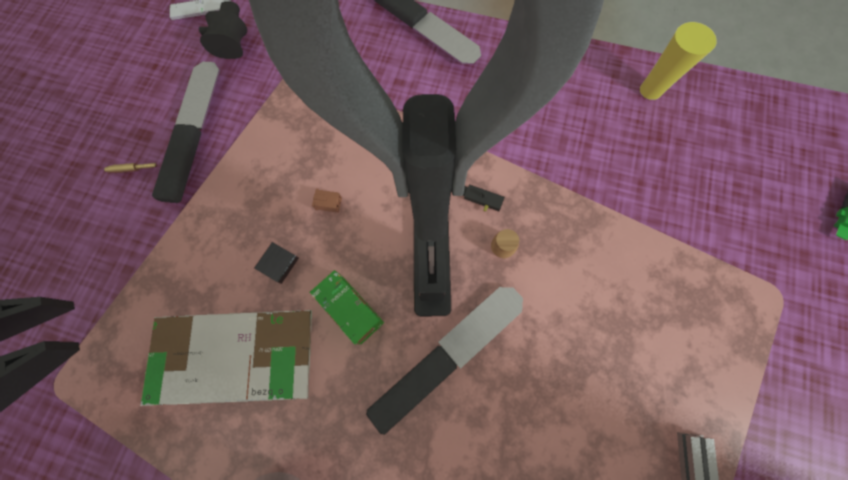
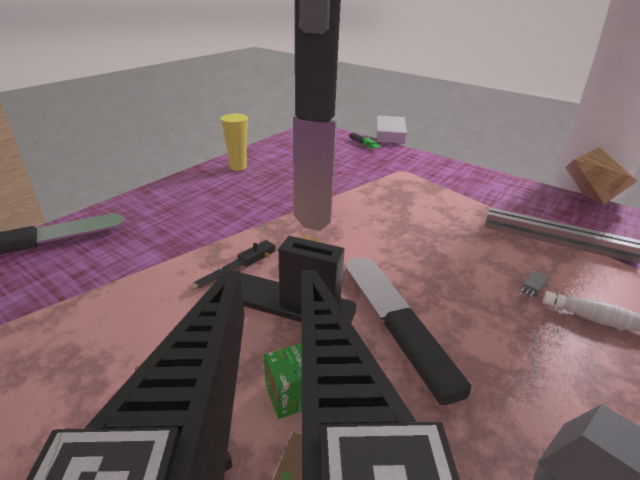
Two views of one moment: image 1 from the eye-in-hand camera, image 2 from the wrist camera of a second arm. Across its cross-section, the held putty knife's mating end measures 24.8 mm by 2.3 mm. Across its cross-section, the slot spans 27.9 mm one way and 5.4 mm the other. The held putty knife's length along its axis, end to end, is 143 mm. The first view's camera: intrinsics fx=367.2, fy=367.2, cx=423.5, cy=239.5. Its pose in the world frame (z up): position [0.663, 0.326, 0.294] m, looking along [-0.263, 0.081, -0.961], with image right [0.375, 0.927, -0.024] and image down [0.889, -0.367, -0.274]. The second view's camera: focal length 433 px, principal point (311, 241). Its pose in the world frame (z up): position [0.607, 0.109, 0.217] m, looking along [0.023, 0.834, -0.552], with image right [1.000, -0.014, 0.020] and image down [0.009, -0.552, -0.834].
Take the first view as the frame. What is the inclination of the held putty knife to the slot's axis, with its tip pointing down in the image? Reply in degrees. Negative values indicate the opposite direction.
0

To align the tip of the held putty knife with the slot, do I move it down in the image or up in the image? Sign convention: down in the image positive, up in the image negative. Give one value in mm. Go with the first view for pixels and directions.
0.0

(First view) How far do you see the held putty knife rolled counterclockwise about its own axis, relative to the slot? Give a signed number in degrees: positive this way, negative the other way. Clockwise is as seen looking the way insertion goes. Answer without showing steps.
0

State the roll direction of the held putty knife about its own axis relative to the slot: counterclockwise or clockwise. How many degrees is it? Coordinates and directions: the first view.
0 deg

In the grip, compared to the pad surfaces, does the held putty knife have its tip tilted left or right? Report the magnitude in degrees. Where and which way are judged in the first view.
0 deg

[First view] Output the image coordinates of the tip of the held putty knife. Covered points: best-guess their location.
(431, 256)

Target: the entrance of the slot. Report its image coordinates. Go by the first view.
(431, 261)

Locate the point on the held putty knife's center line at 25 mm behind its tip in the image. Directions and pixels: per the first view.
(431, 246)

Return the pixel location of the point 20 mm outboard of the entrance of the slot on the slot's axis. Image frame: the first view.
(431, 254)

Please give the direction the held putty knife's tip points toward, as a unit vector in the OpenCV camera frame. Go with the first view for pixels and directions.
[0.02, 0.27, 0.96]

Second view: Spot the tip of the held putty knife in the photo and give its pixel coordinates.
(312, 228)

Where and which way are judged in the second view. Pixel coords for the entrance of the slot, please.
(311, 248)

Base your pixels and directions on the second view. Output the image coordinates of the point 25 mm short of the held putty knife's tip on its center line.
(312, 193)

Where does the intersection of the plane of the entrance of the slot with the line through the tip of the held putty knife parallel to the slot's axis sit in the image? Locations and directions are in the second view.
(311, 248)

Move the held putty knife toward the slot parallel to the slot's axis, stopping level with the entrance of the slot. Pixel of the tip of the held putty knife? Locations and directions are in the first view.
(431, 261)
